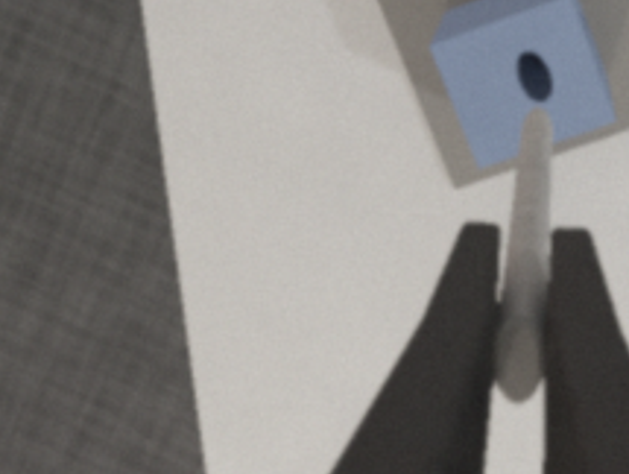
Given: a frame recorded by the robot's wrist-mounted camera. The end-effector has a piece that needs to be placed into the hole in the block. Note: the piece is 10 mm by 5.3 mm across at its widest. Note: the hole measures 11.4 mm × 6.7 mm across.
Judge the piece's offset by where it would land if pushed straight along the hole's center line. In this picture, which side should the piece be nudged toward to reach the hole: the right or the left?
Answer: It should be nudged toward the left.

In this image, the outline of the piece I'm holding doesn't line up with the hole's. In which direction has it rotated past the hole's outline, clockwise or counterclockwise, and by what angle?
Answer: Clockwise, 23°.
